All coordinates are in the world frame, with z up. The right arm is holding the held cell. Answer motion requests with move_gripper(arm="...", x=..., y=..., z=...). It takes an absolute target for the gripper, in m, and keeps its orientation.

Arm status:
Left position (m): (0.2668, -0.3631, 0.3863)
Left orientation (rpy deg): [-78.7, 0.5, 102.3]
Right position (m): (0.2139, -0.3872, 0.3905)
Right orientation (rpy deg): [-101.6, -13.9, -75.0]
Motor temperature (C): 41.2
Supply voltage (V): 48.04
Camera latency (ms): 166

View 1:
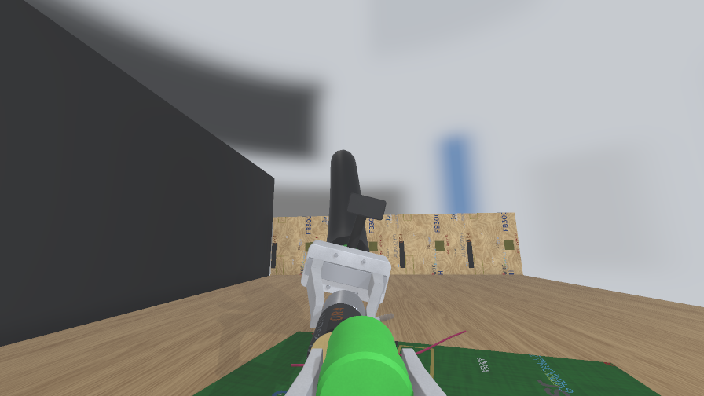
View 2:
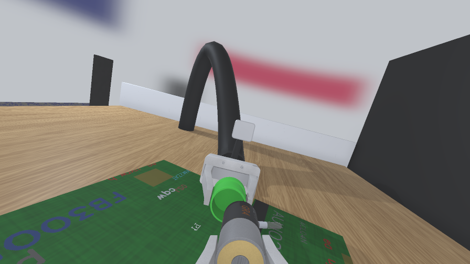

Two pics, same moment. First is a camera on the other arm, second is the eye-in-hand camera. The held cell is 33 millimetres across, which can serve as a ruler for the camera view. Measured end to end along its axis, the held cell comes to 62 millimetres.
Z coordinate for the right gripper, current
0.3905

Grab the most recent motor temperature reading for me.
41.2 C
